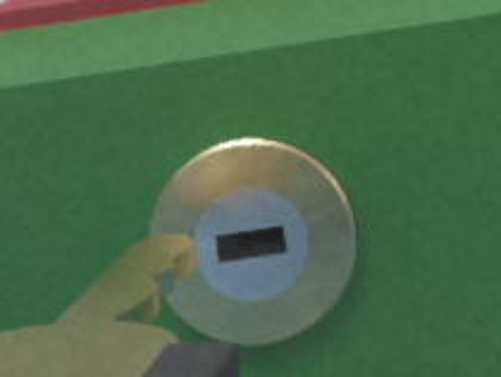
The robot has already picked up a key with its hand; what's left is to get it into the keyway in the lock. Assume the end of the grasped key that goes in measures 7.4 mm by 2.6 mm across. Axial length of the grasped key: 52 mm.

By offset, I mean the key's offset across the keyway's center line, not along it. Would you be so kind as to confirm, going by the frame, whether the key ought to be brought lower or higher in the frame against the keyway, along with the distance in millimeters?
Lower, 2.3 mm

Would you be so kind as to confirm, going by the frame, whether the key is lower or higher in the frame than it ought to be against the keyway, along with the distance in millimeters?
Higher, 2.3 mm

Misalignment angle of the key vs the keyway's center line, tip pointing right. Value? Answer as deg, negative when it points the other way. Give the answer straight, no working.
0.0

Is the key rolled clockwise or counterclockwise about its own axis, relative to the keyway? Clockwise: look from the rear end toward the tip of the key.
clockwise

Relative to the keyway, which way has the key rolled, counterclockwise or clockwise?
clockwise
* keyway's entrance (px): x=251, y=244
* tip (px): x=175, y=245
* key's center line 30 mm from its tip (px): x=84, y=344
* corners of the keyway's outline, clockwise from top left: x=215, y=235, x=283, y=225, x=287, y=252, x=218, y=263
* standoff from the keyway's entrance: 7.2 mm
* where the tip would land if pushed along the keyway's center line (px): x=194, y=225
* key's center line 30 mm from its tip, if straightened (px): x=84, y=344
